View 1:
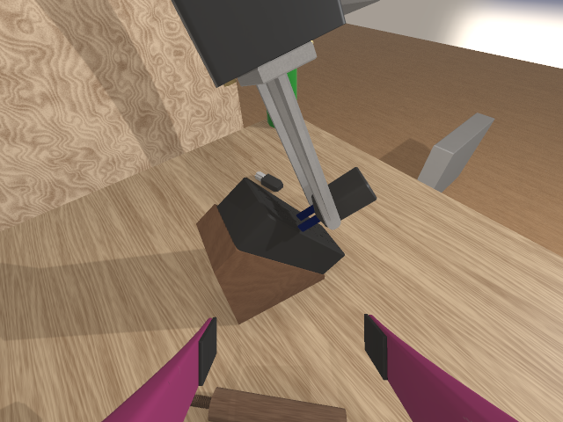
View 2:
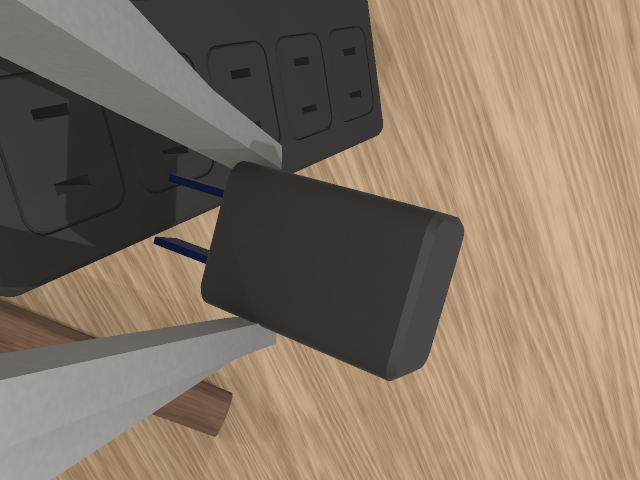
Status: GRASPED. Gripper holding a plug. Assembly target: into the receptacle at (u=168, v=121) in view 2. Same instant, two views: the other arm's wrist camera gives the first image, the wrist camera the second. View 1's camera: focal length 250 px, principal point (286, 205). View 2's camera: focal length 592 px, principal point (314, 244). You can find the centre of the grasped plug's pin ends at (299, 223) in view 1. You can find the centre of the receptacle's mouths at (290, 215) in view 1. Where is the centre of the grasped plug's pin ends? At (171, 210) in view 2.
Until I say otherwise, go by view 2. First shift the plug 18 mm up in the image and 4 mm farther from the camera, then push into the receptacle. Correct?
Not yet. Tilt the plug's back end 14 degrees up in the image and 3 degrees closer to the camera, pivoting on its tip. Twist it 24 degrees counterclockwise, as seen from its back end. Then make that move, and push it straight in.
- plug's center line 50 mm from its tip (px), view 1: (358, 187)
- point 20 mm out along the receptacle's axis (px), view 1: (308, 197)
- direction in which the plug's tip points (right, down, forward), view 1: [-0.79, 0.52, 0.33]
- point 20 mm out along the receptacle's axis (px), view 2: (241, 113)
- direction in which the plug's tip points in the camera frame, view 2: [-0.83, -0.27, 0.48]
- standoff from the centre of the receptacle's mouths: 3 mm
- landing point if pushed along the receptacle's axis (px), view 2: (160, 209)
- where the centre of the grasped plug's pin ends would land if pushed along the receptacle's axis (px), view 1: (295, 226)
